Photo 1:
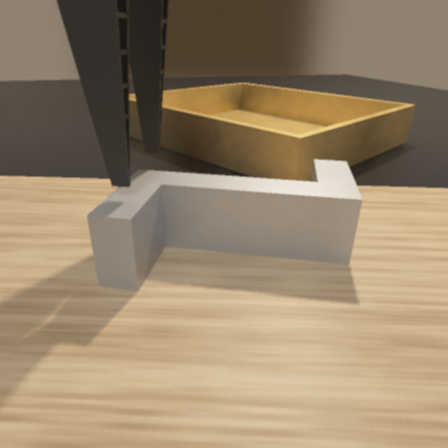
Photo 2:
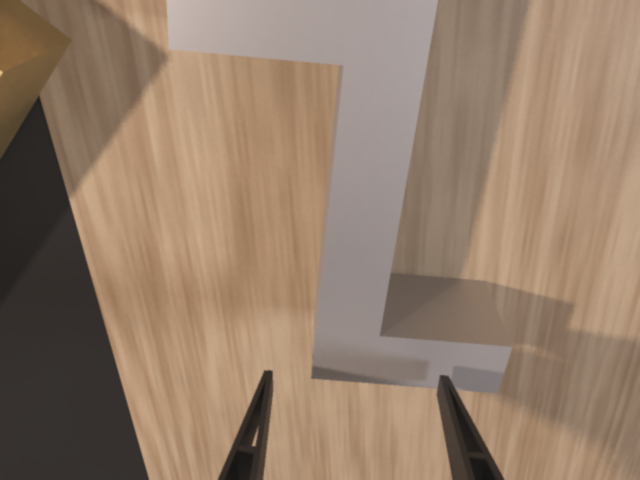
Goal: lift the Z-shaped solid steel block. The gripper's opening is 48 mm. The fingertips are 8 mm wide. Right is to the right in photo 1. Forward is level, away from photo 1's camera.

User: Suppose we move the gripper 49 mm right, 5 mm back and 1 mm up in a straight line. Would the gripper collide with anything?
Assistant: No
